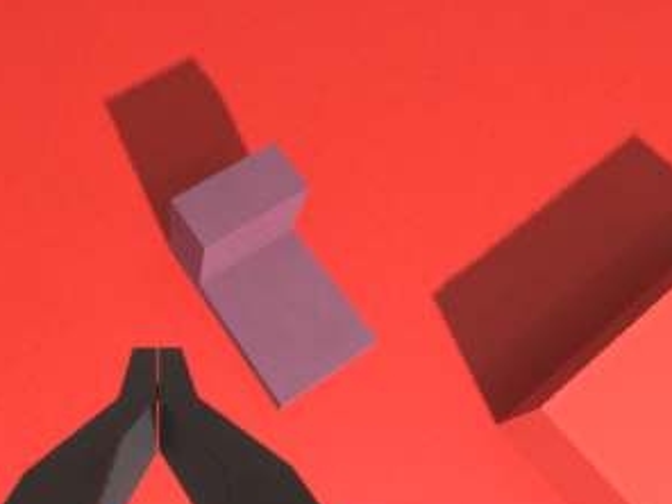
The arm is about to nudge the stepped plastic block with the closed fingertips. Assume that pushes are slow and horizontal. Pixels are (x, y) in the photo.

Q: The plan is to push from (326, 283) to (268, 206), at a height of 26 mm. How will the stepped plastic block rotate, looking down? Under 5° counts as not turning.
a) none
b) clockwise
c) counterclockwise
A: c
